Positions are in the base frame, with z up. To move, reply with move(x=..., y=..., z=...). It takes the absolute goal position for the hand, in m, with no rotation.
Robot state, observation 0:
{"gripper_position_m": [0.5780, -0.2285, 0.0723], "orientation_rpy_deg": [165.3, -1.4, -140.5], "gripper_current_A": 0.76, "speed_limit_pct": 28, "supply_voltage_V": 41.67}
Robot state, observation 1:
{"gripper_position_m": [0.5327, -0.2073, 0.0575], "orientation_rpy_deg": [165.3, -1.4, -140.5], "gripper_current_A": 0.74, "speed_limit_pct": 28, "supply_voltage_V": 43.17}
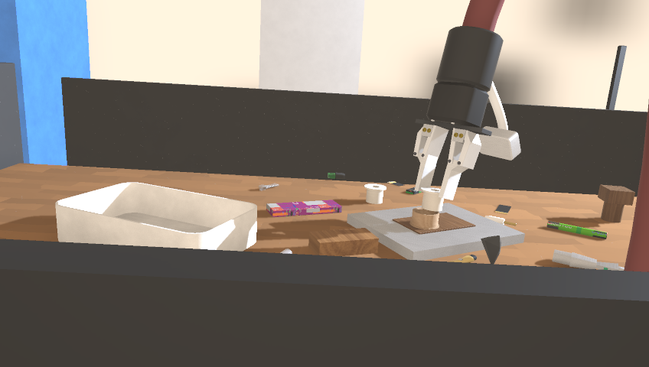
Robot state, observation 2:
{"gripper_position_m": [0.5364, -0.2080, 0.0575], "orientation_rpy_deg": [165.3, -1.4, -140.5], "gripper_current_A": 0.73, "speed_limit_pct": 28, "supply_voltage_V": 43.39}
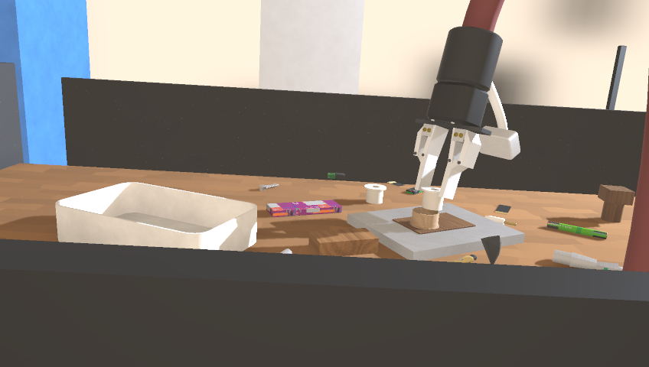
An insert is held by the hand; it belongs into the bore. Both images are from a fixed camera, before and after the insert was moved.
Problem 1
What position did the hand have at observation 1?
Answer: [0.5327, -0.2073, 0.0575]

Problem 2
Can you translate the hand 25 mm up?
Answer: move(x=0.5364, y=-0.2080, z=0.0825)
